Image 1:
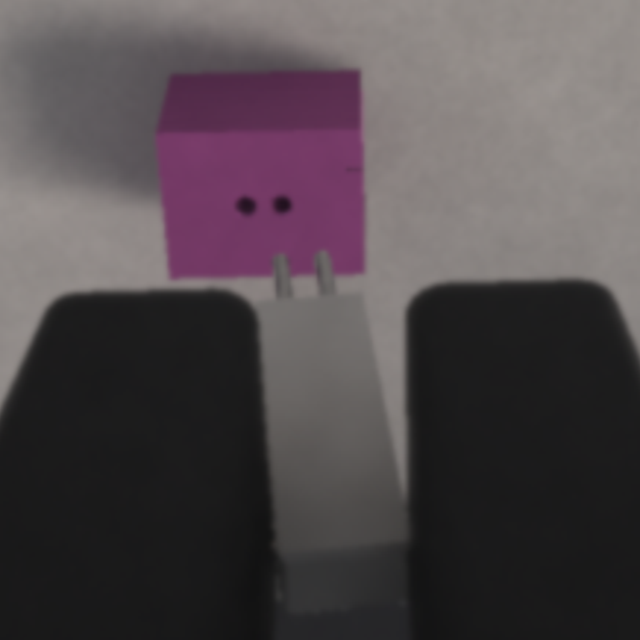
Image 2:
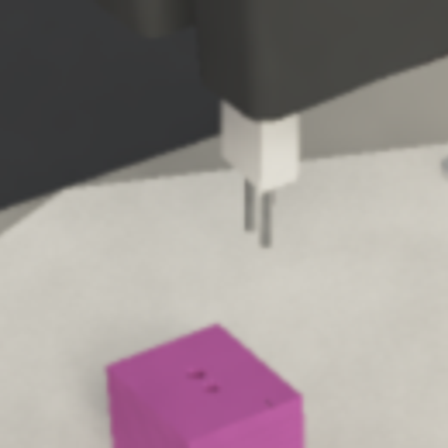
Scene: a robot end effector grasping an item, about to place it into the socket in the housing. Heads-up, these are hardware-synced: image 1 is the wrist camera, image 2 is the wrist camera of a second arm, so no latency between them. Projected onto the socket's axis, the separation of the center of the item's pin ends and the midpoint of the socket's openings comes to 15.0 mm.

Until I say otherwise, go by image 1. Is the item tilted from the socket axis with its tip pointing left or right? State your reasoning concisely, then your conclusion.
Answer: Tip at [301, 259]
20 mm back along its center line: [329, 457]
If it were straight, that would be at [288, 460]
The difference has a component of 40.6 px right
At about 19.96 px/mm, that's 40.6 / 19.96 = 2.0 mm
Its back end leans asin(2.0 / 20) = 6° that way, so its tip points left
Answer: left
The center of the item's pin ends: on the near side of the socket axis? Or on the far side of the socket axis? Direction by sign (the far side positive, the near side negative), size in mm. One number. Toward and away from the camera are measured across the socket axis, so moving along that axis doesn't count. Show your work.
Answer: Image 1: tip at [301, 259], socket at [263, 205]
Image 2: tip at [258, 237], socket at [203, 380]
Let g be the gap along the axis, d the offset away from image 1's camera, and s the offset to the right in image 1
s ≈ 2.8 mm
In image 1 it looks 3.0 mm out along the axis: 0.47 g + 0.88 d - 0.02 s = 3.0
In image 2 it looks 11.8 mm out along the axis: 0.82 g - 0.22 d - 0.53 s = 11.8
Solving: g = 15.0 mm, d = -4.5 mm
Answer: -4.5
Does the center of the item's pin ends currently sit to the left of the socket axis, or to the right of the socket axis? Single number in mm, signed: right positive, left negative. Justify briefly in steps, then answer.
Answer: Tip at [301, 259], socket at [263, 205]
Gap along the axis ≈ 15.0 mm
Pushed straight in, it lands at [307, 150]
Its miss has a component of 39.8 px right
Scale that way ≈ 14.41 px/mm
Offset = 39.8 / 14.41 = 2.8 mm
Answer: +2.8
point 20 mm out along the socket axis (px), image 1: [245, 365]
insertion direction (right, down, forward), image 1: [-0.04, -0.47, 0.88]
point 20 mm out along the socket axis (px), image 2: [191, 185]
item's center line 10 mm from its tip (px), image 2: [259, 141]
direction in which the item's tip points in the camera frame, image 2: [-0.08, 0.79, 0.60]
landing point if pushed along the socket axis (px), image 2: [265, 381]
